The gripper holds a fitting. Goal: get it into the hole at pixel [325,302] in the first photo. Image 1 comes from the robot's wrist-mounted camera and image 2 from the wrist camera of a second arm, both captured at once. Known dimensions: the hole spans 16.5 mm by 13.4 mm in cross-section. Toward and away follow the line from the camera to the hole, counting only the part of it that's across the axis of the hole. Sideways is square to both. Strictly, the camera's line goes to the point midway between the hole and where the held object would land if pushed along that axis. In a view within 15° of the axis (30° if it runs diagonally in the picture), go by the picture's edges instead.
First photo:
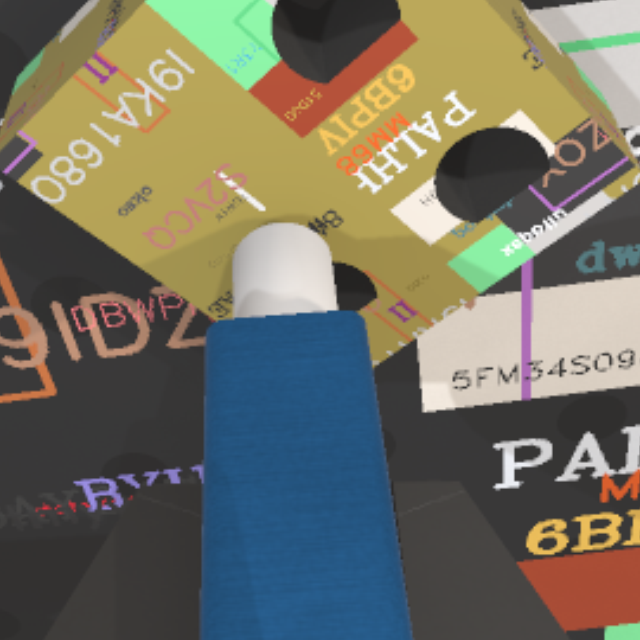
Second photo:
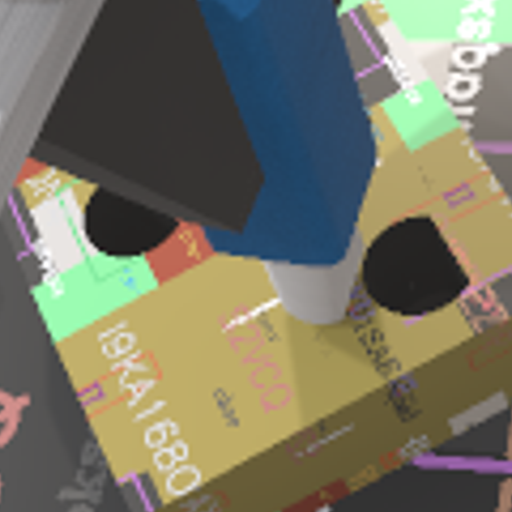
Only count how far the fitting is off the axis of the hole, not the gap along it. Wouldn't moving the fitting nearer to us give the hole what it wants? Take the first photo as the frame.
No

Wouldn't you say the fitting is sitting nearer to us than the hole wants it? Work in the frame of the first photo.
Yes

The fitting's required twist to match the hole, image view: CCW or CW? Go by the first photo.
CCW

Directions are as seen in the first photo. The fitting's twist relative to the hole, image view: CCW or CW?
CW

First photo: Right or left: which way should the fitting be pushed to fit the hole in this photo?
It should be pushed to the right.

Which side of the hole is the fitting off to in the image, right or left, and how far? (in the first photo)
Left, 6.0 mm
